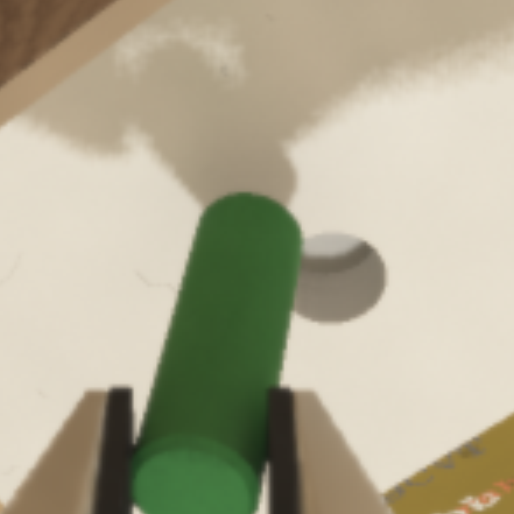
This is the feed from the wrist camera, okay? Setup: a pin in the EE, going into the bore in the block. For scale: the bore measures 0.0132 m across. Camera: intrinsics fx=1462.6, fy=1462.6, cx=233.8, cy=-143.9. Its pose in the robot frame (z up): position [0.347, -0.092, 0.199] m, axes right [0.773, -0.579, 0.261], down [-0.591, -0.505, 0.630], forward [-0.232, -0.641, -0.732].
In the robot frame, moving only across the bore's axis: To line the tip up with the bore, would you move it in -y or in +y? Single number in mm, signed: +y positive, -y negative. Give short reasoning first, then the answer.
Move right ≈ 9.0 mm, along [0.81, -0.53, 0.24]
Move away from the camera ≈ 11.7 mm, along [-0.58, -0.74, 0.33]
y: 9.0 × -0.53 + 11.7 × -0.74 = -13.4 mm
So: -13.4
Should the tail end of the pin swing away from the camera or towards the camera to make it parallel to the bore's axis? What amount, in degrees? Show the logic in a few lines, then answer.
If it were straight, the pin would be seen about 36° from end-on
It's seen about 37° from end-on
Its tail end leans 37 - 36 = 1° away from the camera, so its tip points towards the camera
So: 1° towards
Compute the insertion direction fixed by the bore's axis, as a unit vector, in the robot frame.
[0.00, -0.41, -0.91]
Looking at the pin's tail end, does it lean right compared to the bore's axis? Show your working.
Tip at (250, 233)
30 mm back along its center line: (206, 428)
If it were straight, that would be at (254, 428)
The difference has a component of 47.4 px left
At about 10.71 px/mm, that's 47.4 / 10.71 = 4.4 mm
Its tail end leans asin(4.4 / 30) = 8° that way, so its tip points right
So: No
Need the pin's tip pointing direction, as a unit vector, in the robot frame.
[0.12, -0.49, -0.87]
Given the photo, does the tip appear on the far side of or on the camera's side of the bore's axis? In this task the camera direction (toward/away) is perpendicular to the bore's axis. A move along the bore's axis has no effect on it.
Camera's side
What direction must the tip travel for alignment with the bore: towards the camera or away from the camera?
Away
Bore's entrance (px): (331, 278)
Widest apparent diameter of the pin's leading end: 92 px
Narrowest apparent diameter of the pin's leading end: 75 px
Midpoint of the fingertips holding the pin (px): (201, 431)
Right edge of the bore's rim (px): (386, 275)
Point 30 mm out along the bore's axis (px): (350, 468)
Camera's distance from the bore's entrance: 18.2 cm
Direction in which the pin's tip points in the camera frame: [0.15, -0.37, 0.92]
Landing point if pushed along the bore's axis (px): (250, 199)
